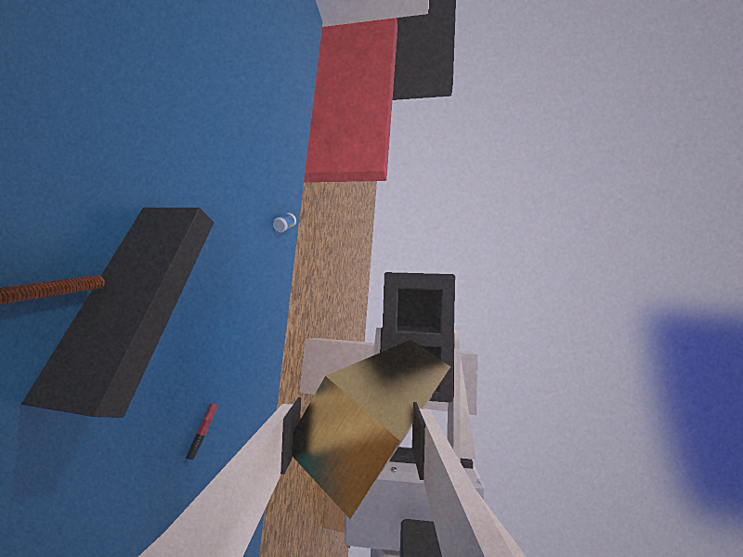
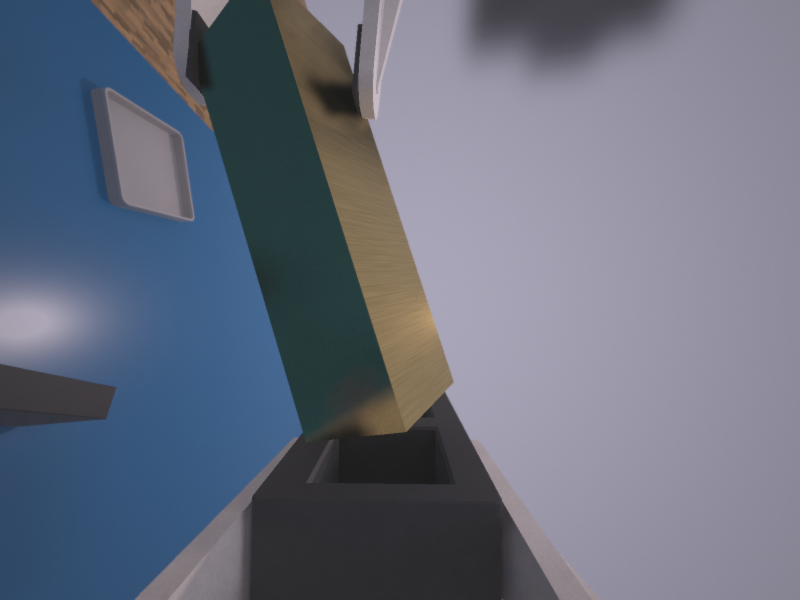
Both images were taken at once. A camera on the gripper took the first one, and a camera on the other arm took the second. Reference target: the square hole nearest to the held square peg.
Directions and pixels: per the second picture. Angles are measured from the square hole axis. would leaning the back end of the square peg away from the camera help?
no
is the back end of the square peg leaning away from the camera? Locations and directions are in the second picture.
yes
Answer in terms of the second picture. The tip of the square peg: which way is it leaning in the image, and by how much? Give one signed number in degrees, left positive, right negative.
-18°
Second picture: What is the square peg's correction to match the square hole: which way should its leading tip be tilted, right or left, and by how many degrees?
Left, 18 degrees
